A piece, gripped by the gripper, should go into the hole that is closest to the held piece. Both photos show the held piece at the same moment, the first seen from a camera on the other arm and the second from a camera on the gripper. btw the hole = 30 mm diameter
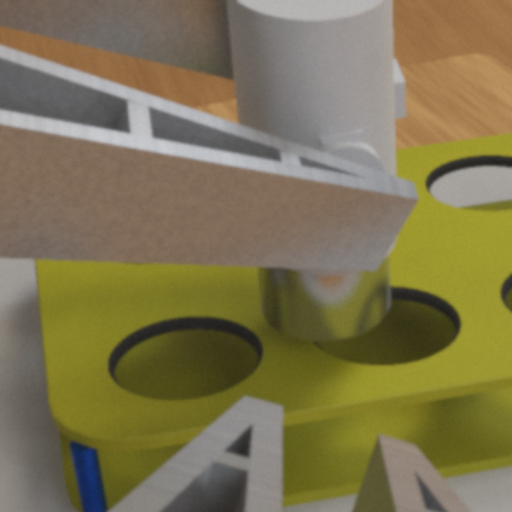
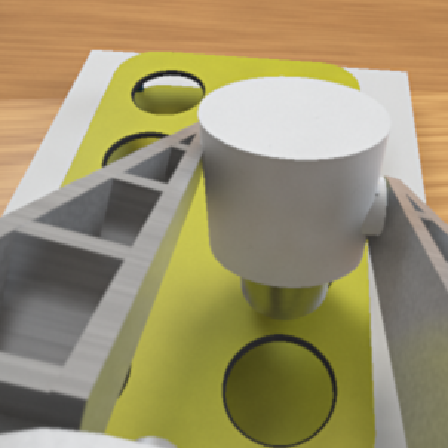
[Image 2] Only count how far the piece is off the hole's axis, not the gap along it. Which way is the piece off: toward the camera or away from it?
Toward the camera, 12.1 mm.
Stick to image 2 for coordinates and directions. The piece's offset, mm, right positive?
-1.0 mm
